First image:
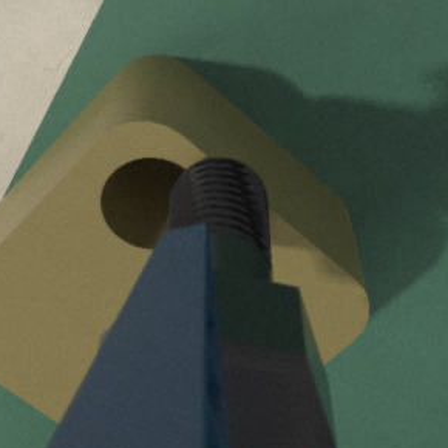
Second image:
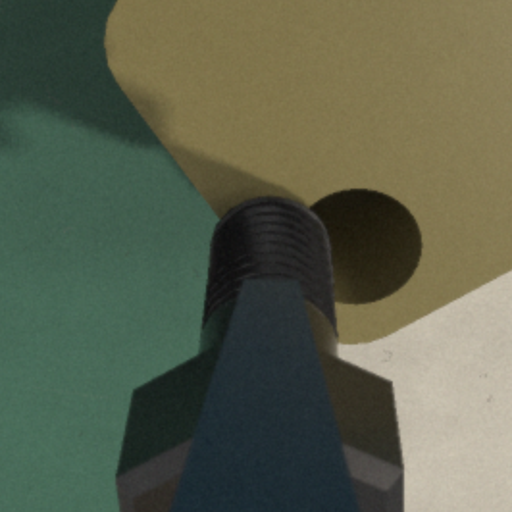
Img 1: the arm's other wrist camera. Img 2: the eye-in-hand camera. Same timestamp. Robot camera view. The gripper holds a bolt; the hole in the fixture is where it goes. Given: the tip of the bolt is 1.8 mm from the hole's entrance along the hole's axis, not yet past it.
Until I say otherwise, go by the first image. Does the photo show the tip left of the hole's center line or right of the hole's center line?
right

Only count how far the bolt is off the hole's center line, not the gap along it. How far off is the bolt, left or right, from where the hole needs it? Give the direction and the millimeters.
13.5 mm right

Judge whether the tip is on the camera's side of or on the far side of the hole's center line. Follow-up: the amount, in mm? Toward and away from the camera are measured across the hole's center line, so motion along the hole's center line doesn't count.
camera's side, 3.8 mm

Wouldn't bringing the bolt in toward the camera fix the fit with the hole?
No
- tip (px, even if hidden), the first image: (219, 198)
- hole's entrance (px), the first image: (152, 204)
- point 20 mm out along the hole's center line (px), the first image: (144, 255)
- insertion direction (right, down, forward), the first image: [0.03, -0.49, 0.87]
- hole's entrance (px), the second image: (356, 248)
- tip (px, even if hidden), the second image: (271, 247)
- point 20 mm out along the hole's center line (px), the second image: (363, 311)
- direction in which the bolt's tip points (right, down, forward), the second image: [0.03, -0.49, 0.87]
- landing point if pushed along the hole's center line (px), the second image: (271, 242)
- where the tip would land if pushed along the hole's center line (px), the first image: (219, 194)

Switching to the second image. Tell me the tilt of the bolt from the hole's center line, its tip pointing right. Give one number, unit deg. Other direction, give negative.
0
